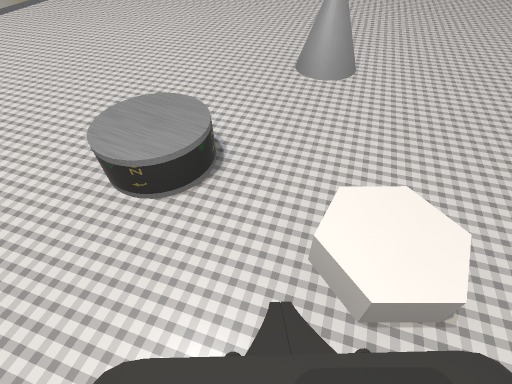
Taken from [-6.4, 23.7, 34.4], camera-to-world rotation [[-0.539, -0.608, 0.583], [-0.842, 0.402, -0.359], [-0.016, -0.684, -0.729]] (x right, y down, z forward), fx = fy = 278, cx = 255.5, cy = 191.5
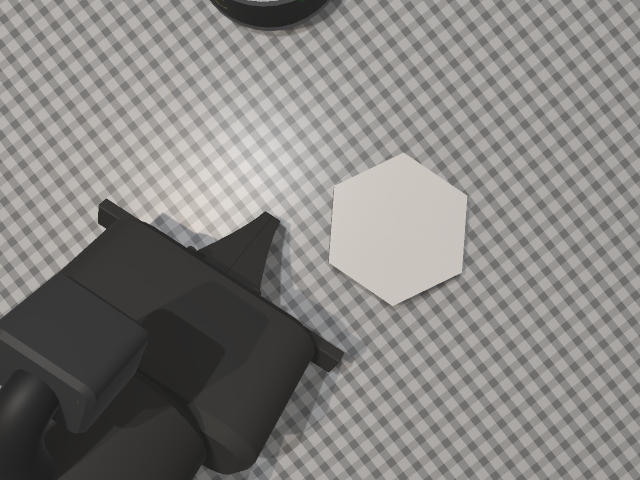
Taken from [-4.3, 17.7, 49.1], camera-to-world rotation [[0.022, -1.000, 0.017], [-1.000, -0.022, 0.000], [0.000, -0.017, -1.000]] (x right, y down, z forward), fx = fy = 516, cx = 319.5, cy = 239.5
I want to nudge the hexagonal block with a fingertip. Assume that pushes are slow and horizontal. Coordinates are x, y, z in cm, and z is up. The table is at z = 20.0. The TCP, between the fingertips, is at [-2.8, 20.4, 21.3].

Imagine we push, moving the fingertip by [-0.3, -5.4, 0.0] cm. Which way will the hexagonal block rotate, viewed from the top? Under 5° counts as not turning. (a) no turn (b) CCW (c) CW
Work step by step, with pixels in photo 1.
The push goes from [280, 309] to [366, 258].
In photo 1, it goes mostly right.
The center of mass is at [384, 247].
The push's line passes through the center of mass.
Pushing right, through the center of mass, slides it with almost no turn.
Answer: a

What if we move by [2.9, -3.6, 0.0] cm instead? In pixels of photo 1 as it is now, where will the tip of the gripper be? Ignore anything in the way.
[301, 231]

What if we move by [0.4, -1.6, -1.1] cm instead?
[298, 294]
